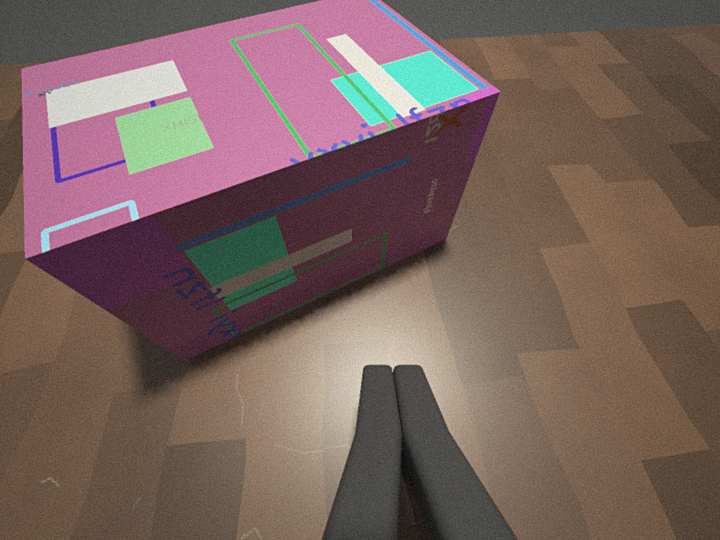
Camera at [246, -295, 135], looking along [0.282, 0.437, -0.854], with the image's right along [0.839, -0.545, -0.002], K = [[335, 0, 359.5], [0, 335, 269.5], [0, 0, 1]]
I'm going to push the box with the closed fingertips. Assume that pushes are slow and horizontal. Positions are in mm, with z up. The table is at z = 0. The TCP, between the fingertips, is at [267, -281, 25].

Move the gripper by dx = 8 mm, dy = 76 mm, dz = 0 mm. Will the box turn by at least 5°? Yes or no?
No

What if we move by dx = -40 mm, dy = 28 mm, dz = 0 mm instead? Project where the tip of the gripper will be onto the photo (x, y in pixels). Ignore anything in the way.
[237, 380]

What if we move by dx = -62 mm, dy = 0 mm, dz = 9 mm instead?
[188, 521]
